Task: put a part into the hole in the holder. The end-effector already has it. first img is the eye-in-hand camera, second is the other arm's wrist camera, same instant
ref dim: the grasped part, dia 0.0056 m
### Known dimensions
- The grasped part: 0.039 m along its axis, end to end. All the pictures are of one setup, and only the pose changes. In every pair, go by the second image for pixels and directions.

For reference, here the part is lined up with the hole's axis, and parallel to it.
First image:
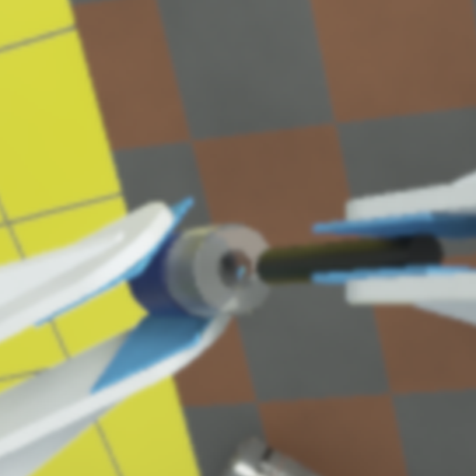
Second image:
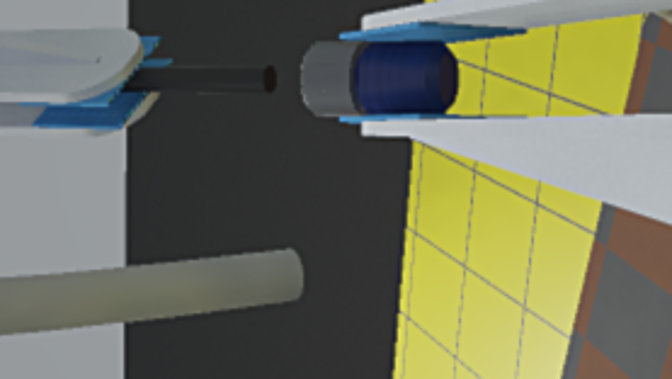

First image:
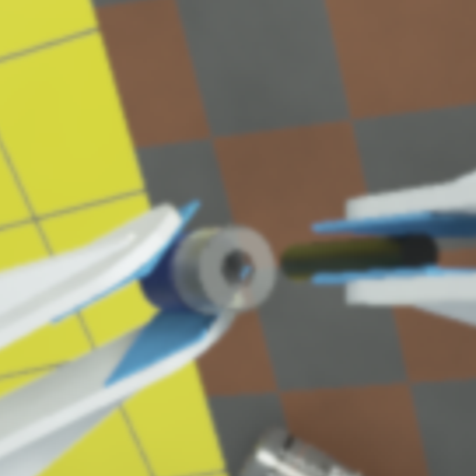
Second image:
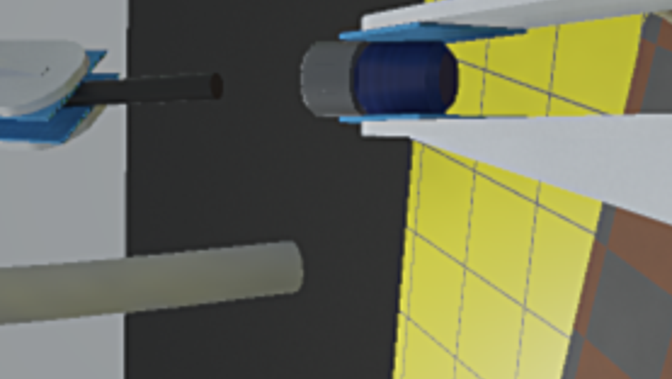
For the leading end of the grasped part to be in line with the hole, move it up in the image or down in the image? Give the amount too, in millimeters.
Up, 1.3 mm
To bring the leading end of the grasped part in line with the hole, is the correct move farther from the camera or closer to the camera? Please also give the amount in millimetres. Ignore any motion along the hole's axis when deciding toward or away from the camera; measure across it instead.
Farther, 1.5 mm
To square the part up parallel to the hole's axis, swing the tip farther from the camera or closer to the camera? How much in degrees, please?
Closer, 5°
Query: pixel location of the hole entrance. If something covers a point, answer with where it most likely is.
(317, 79)

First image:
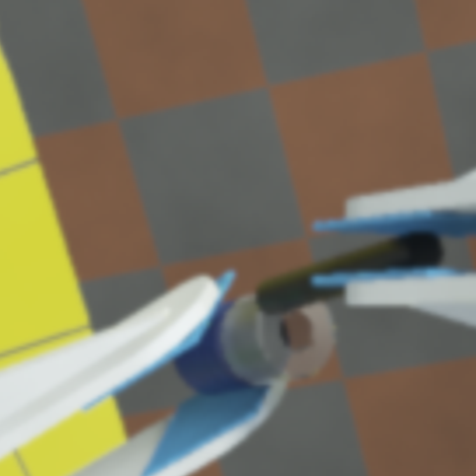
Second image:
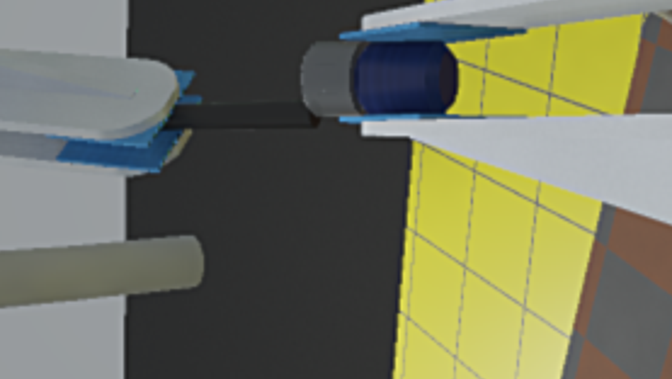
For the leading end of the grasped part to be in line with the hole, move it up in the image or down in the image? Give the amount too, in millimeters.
Up, 6.7 mm
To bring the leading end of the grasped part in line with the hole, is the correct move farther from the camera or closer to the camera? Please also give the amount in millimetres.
Farther, 0.4 mm
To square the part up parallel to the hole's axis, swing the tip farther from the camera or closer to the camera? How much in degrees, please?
Closer, 3°
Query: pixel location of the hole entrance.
(317, 79)

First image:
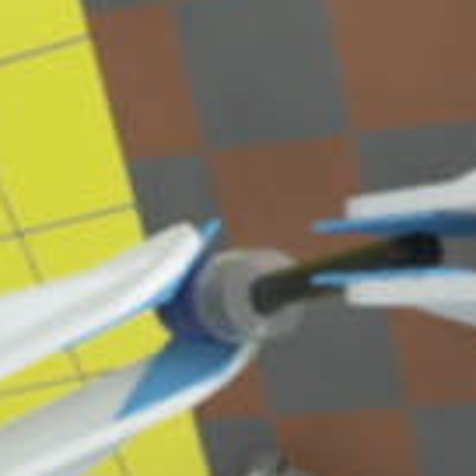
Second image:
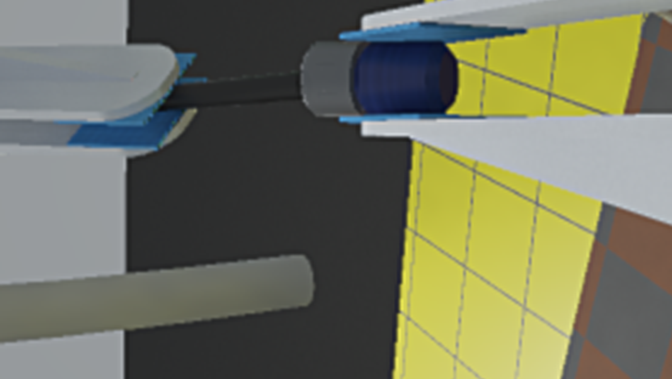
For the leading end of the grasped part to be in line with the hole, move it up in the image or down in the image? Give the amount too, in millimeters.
Up, 1.2 mm
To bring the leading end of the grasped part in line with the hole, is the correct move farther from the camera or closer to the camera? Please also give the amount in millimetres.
Farther, 0.3 mm
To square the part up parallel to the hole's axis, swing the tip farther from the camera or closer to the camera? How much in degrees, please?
Farther, 4°
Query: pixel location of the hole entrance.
(317, 79)

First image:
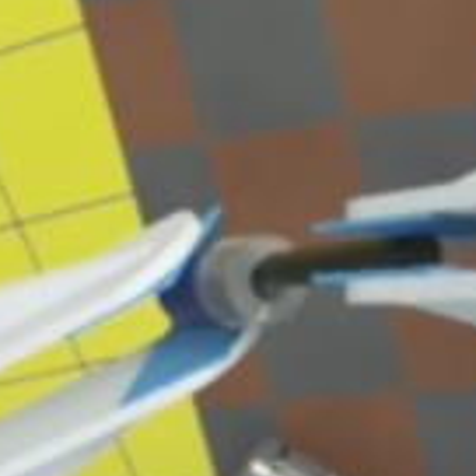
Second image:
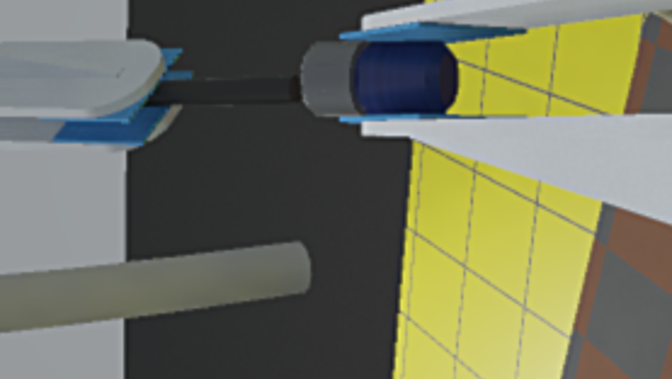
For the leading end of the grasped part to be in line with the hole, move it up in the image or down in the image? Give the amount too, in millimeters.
Up, 2.0 mm
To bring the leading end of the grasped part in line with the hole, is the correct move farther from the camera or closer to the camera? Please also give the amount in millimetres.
Farther, 0.4 mm
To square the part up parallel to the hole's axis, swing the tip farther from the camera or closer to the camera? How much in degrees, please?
0°
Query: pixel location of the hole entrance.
(317, 79)

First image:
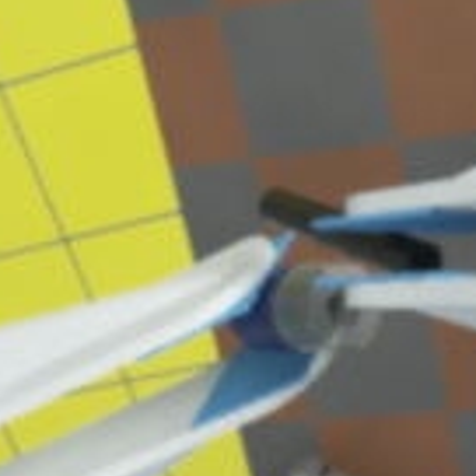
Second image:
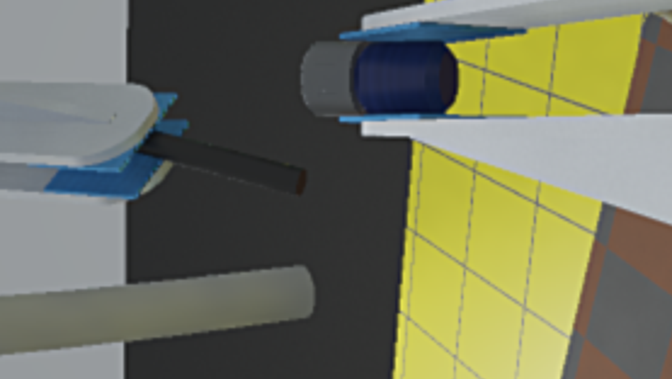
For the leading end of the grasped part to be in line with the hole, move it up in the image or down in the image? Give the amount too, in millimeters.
Up, 20.3 mm
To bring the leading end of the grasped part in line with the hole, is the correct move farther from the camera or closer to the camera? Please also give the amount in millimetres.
Farther, 0.9 mm
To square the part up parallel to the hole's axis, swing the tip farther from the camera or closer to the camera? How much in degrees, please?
Closer, 9°
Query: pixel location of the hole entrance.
(317, 79)
